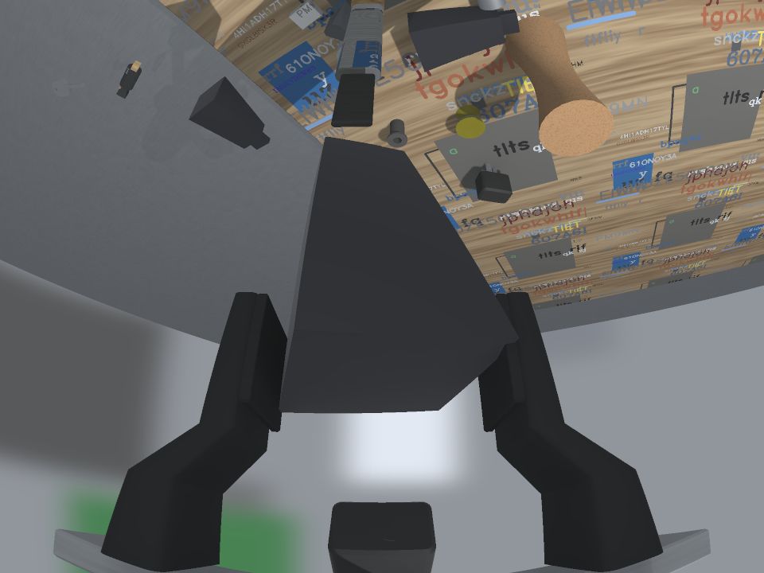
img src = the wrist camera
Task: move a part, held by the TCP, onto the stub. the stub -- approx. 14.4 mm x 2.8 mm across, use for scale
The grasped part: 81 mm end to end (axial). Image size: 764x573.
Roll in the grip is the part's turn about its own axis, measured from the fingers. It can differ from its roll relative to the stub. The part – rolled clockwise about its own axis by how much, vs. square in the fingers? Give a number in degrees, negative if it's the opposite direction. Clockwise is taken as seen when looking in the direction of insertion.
17

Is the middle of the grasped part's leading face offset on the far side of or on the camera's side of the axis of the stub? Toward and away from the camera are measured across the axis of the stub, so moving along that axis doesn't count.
Far side

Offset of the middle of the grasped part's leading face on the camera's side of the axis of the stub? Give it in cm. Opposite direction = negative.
-0.31

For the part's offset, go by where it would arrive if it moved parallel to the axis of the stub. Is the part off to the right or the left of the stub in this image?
The right

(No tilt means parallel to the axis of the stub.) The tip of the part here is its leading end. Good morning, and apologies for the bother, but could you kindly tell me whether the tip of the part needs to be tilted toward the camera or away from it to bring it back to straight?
Toward

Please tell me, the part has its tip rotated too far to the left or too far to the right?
Too far to the left.

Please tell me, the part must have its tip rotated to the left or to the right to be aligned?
To the right.

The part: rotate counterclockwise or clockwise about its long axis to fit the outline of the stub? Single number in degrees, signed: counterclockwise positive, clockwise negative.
18

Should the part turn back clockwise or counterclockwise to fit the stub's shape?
counterclockwise

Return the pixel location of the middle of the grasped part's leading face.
(352, 149)

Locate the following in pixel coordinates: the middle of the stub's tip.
(351, 124)

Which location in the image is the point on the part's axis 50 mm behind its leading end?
(368, 260)

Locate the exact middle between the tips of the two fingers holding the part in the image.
(382, 321)

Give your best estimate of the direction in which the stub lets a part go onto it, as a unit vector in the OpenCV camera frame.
[0.01, -0.86, 0.51]

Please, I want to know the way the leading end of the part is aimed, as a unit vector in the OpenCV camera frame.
[-0.13, -0.79, 0.60]

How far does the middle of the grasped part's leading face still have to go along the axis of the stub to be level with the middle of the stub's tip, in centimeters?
0.99 cm

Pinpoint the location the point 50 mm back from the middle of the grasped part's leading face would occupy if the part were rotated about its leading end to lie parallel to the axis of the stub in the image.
(340, 276)

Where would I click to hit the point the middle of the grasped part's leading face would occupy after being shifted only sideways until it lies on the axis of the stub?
(349, 141)

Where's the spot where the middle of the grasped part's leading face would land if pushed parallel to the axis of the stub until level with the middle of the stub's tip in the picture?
(354, 132)
